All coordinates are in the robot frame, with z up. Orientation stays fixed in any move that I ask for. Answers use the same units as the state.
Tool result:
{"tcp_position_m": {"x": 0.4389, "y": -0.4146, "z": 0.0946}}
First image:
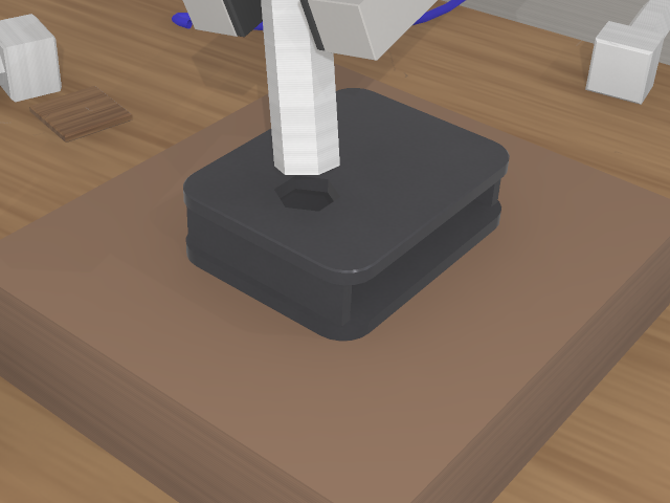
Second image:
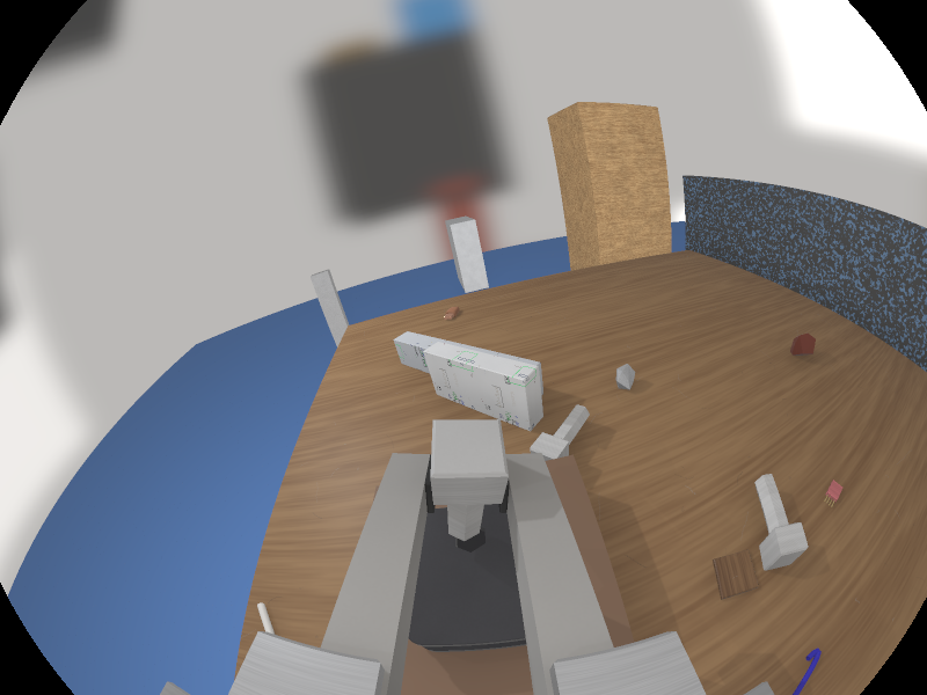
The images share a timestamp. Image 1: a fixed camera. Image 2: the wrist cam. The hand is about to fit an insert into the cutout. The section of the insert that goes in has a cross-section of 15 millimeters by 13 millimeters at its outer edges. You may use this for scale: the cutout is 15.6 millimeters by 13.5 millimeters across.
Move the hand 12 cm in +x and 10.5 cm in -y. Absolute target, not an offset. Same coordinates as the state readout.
{"x": 0.5589, "y": -0.5196, "z": 0.0946}
